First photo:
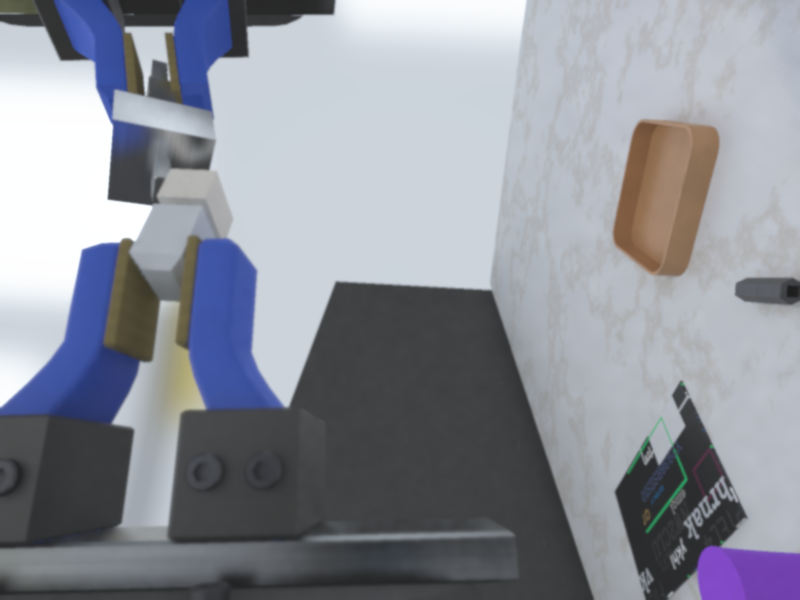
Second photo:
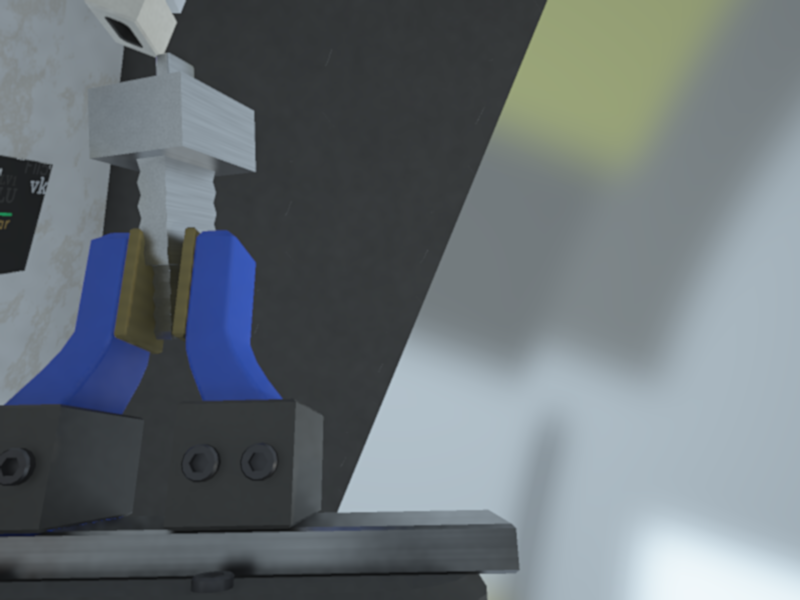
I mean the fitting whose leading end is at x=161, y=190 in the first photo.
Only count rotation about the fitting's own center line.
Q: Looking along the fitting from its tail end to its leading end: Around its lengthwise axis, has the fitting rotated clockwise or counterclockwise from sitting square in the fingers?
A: counterclockwise
